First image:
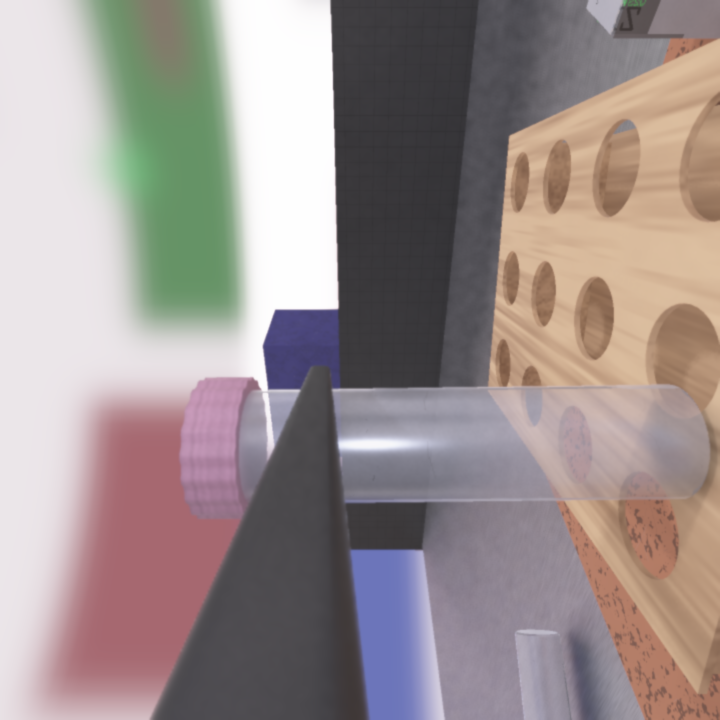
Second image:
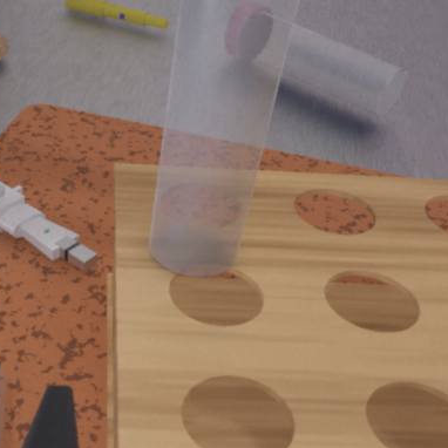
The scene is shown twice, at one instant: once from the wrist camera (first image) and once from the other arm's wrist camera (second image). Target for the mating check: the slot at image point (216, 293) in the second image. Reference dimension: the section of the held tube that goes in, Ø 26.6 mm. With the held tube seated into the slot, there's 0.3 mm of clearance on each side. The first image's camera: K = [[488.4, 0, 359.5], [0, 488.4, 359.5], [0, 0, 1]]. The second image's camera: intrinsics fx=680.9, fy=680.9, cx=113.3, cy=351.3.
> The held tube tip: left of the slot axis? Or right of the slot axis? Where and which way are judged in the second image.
Left
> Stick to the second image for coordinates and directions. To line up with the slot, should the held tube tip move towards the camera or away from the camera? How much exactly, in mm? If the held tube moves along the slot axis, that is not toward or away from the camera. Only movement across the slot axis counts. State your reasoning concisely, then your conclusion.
The second image: tip at (192, 251), slot at (216, 293)
The first image: tip at (674, 440), slot at (679, 361)
Let g be the gap along the axis, d the offset away from the second image's camera, and s the offset to the right in the second image
s ≈ -9.2 mm
In the second image it looks 10.8 mm out along the axis: 0.77 g + 0.63 d + 0.02 s = 10.8
In the first image it looks 18.8 mm across the axis (down is positive): 0.86 d - 0.51 s = 18.8
Solving: g = 0.8 mm, d = 16.4 mm
=> Towards, 16.4 mm
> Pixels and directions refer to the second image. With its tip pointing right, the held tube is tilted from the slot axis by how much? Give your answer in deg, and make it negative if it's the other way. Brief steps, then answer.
Tip at (192, 251)
50 mm back along its center line: (222, 88)
If it were straight, that would be at (220, 90)
The difference has a component of 1.6 px right
At about 4.02 px/mm, that's 1.6 / 4.02 = 0.4 mm
Its tail end leans asin(0.4 / 50) = 0° that way
=> 0
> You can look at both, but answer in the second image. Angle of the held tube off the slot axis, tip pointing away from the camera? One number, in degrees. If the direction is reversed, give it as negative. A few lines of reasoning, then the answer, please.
Tip at (192, 251)
50 mm back along its center line: (222, 88)
If it were straight, that would be at (220, 90)
The difference has a component of 1.9 px away from the camera
At about 1.73 px/mm, that's 1.9 / 1.73 = 1.1 mm
Its tail end leans asin(1.1 / 50) = 1° that way, so its tip points towards the camera
=> -1
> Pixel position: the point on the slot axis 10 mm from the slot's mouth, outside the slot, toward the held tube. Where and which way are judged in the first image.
(636, 361)
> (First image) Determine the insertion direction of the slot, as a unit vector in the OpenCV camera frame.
[1.00, 0.00, 0.00]
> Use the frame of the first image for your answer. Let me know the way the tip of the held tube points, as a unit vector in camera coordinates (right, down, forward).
[1.00, -0.02, -0.02]
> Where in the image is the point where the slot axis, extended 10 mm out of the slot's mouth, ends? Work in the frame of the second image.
(222, 265)
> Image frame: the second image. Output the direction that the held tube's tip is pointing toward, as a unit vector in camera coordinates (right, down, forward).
[-0.07, 0.71, 0.70]
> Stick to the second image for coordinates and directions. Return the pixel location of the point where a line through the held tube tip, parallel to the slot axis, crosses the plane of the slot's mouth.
(191, 253)
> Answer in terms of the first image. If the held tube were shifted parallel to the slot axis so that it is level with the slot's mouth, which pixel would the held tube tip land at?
(678, 440)
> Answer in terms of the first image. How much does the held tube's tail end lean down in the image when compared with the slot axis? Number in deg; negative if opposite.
+1
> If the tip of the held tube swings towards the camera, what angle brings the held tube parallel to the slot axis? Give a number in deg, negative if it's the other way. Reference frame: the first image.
-1
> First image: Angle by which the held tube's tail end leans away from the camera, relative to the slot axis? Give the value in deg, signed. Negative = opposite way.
+1
